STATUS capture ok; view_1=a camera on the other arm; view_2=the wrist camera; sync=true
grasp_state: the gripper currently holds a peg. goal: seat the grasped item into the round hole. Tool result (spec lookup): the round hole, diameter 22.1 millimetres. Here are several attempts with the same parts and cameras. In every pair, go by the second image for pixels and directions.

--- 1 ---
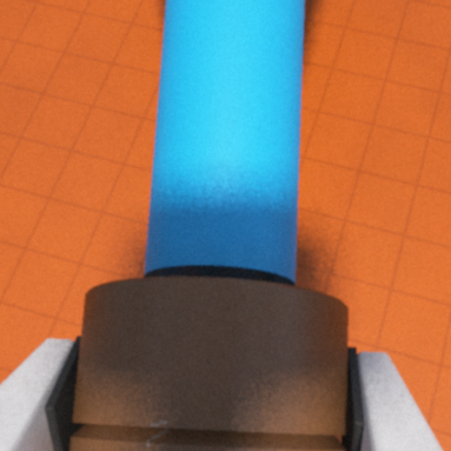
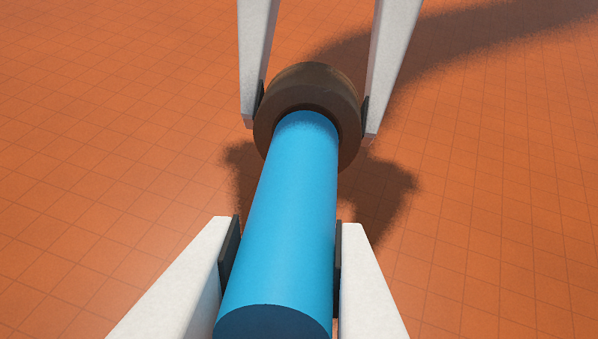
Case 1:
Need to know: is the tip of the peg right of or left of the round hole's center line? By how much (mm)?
Left, 0.1 mm
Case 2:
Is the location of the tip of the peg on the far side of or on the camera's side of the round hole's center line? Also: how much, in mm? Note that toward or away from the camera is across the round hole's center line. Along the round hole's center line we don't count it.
0.0 mm
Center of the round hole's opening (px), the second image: (306, 136)
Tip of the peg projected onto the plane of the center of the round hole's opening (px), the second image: (306, 136)

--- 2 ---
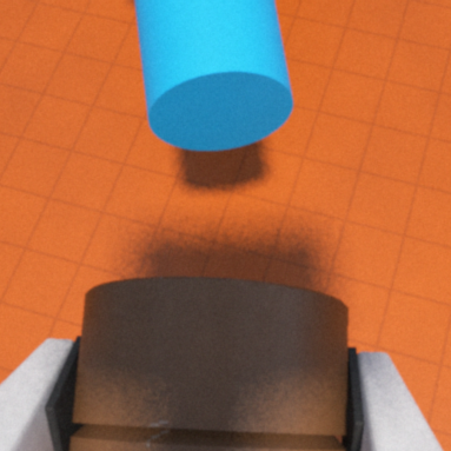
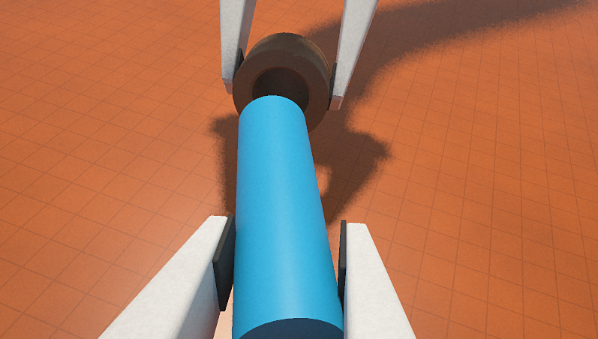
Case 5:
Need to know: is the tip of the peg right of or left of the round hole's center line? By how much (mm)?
Right, 0.4 mm
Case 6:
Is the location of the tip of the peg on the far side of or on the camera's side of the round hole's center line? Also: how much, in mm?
Camera's side, 2.2 mm
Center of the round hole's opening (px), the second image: (280, 97)
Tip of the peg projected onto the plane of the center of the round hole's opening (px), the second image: (282, 92)

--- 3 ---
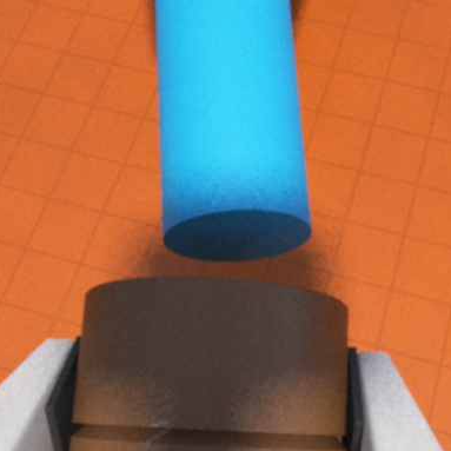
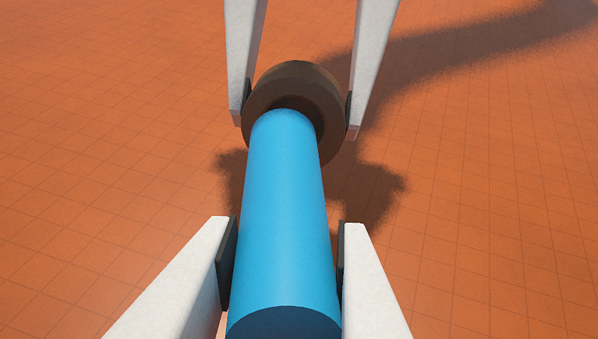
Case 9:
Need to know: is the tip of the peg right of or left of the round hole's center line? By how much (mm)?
Left, 2.3 mm
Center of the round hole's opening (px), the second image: (292, 128)
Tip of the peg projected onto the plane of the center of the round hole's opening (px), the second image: (286, 127)

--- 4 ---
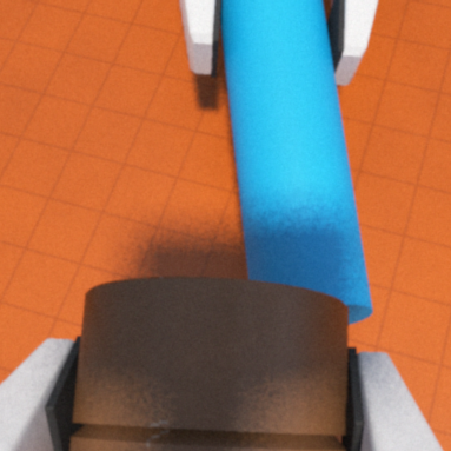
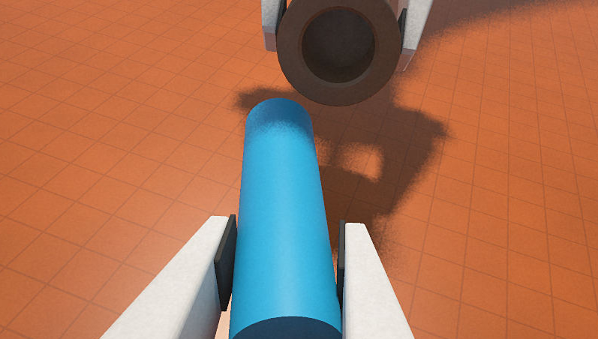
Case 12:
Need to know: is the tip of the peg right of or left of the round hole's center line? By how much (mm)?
Left, 13.1 mm
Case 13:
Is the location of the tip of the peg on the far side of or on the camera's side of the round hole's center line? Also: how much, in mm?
Far side, 28.5 mm
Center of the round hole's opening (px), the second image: (338, 49)
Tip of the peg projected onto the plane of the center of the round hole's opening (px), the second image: (279, 124)
